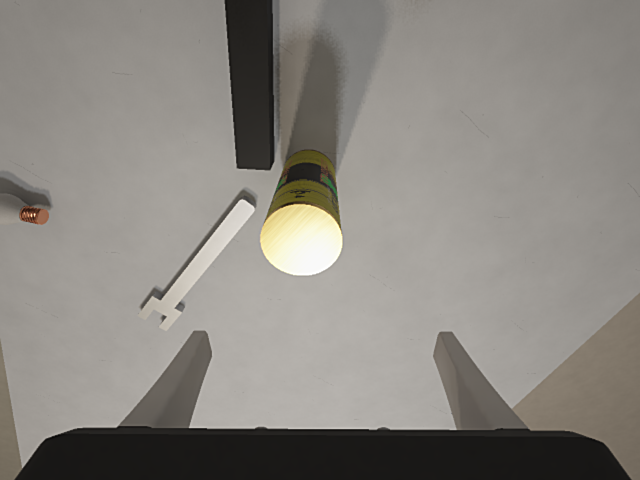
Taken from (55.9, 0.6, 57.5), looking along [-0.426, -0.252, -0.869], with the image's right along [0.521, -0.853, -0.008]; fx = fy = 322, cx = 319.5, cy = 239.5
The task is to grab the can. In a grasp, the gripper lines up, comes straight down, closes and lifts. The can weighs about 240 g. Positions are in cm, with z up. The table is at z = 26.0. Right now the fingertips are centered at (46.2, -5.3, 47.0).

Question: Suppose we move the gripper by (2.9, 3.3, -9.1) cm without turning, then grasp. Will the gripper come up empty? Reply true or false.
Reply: true

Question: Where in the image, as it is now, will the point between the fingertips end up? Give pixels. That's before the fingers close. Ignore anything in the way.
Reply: (302, 185)

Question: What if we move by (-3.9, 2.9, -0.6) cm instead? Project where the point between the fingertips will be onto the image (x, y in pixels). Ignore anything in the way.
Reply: (233, 359)

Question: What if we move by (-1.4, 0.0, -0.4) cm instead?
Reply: (307, 354)

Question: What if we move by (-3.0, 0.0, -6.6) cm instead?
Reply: (299, 294)
